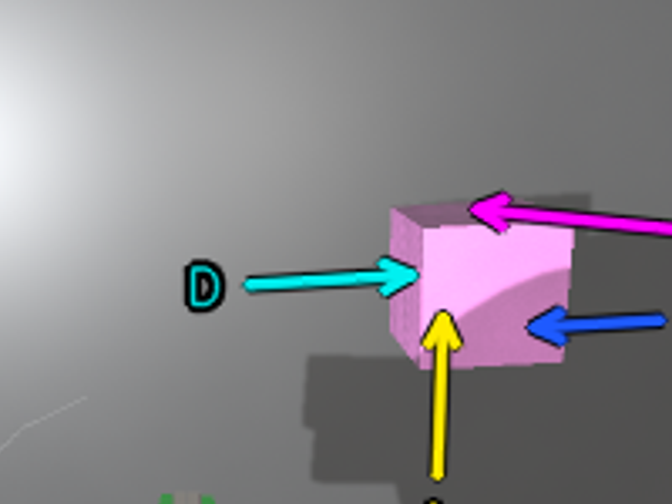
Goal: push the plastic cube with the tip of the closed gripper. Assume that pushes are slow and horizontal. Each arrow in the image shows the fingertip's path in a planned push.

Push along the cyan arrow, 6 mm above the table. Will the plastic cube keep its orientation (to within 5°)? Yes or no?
Yes

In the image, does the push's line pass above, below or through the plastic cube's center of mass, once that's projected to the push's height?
Through it

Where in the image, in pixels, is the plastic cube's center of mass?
(472, 280)

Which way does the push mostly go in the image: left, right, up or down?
right

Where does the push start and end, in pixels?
From (249, 284) to (410, 275)
